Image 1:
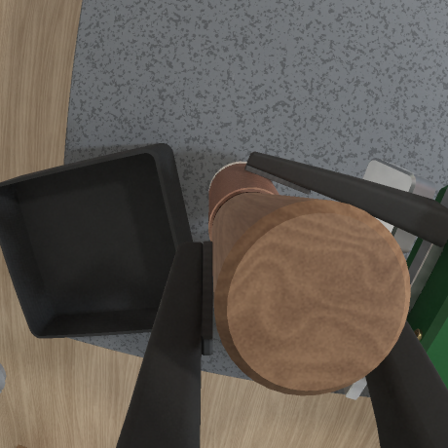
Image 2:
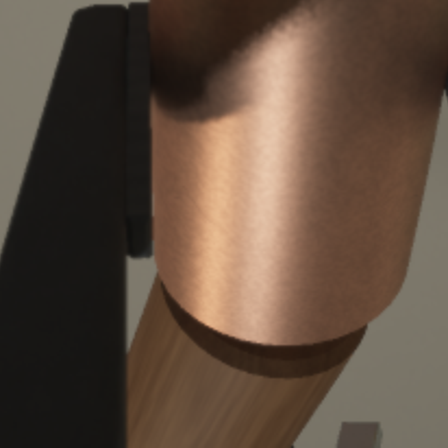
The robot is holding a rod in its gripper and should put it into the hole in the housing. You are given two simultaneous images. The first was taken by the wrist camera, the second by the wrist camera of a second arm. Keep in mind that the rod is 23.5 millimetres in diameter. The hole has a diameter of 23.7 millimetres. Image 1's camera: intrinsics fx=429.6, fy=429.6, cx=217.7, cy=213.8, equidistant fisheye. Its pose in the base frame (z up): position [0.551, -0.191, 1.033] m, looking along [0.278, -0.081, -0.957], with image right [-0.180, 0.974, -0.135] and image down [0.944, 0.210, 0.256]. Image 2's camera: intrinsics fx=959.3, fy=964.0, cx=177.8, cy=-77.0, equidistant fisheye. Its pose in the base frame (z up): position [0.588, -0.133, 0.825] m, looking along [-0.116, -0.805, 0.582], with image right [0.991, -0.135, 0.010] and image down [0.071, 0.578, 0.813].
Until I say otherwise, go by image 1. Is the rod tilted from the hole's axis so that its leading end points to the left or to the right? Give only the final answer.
left
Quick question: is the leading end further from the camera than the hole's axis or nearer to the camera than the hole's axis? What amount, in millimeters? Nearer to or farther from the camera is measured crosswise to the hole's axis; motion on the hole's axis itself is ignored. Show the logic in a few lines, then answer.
Image 1: leading end at [251, 231], hole at [250, 228]
Image 2: leading end at [271, 279], hole at [281, 249]
Let g be the gap along the axis, d the offset away from image 1's camera, and s the offset to the right in image 1
s ≈ 0.0 mm
In image 1 it looks 0.9 mm out along the axis: 0.34 g + 0.94 d = 0.9
In image 2 it looks 3.4 mm out along the axis: 0.7 g + 0.3 d + 0.65 s = 3.4
Solving: g = 5.3 mm, d = -0.9 mm
Final answer: nearer, 0.9 mm
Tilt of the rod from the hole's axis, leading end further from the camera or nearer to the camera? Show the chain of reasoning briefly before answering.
Leading end at [251, 231]
50 mm back along its center line: [277, 259]
If it were straight, that would be at [274, 320]
The difference has a component of 53.8 px nearer to the camera
At about 4.7 px/mm, that's 53.8 / 4.7 = 11.4 mm
Its tail end leans asin(11.4 / 50) = 13° that way, so its leading end points further from the camera
Final answer: further
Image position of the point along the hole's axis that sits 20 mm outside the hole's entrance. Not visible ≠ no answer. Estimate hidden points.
[257, 253]
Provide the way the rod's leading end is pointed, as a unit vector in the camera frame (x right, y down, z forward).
[-0.02, -0.06, 1.00]
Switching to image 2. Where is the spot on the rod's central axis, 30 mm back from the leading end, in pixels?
[202, 416]
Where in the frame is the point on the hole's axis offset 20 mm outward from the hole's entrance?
[269, 365]
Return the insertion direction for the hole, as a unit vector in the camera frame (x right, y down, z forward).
[0.00, -0.89, -0.45]
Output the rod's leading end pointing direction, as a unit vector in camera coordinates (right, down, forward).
[0.23, -0.84, -0.50]
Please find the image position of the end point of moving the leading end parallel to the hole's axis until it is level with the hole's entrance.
[274, 245]
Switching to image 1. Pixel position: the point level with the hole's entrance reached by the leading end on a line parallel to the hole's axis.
[249, 226]
